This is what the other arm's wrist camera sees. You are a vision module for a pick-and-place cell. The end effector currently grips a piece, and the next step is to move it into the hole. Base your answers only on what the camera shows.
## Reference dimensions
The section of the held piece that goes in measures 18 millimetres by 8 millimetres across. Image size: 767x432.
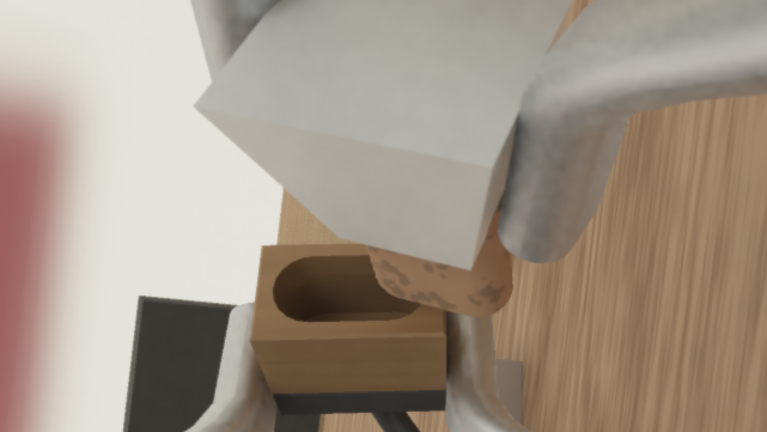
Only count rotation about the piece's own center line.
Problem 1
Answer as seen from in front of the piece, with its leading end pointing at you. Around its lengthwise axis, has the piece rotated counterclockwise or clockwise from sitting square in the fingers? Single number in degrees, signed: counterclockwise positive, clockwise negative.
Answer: -10
